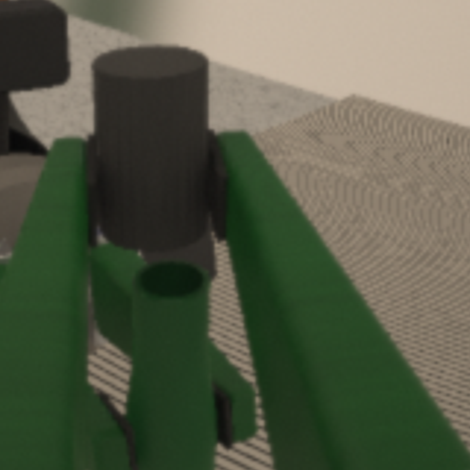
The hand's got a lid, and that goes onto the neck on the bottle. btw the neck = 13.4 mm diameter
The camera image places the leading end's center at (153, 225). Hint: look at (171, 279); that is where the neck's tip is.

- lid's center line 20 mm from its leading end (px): (151, 119)
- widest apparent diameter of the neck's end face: 79 px
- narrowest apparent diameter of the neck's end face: 43 px
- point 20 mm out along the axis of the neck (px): (171, 177)
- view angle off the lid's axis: 62°
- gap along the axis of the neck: 7.7 mm
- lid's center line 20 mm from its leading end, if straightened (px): (152, 120)
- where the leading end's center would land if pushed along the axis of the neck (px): (154, 262)
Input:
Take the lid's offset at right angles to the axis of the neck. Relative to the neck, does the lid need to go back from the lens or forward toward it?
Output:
Forward toward the lens, 5.4 mm.
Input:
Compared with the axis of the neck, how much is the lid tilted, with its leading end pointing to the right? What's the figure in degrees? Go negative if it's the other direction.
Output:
1
